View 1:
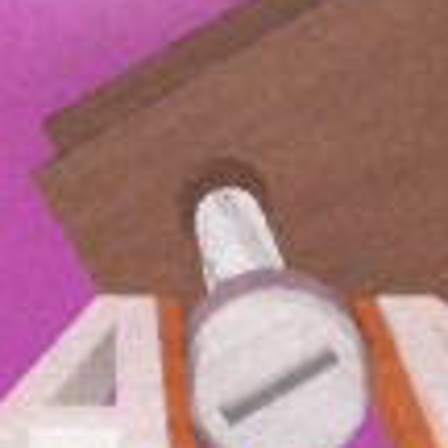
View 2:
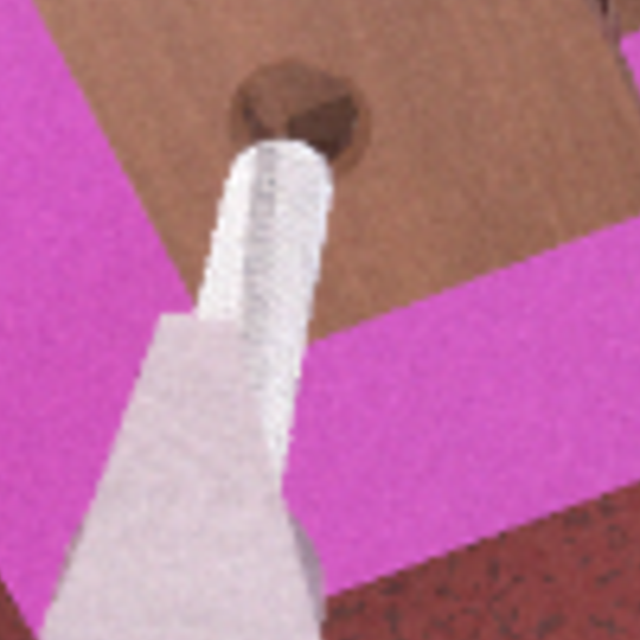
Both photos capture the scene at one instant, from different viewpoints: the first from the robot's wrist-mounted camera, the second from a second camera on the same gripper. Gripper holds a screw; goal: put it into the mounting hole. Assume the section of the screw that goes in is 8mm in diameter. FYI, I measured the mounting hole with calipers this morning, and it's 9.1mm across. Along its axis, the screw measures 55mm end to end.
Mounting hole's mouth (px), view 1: (223, 204)
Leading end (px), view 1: (228, 219)
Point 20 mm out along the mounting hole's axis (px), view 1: (236, 247)
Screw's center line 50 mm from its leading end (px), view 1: (272, 363)
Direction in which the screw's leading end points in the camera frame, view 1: [0.00, -0.08, 1.00]
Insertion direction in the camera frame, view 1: [0.00, -0.08, 1.00]
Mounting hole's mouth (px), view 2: (299, 124)
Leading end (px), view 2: (281, 182)
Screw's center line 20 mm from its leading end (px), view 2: (250, 325)
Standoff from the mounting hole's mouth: 0.0094 m
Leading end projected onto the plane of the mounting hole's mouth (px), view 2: (293, 125)
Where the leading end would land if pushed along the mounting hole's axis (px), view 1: (222, 201)
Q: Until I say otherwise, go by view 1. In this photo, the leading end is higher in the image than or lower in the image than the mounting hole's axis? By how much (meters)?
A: Higher, 0.0004 m
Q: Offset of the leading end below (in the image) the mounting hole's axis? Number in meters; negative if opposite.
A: -0.0004
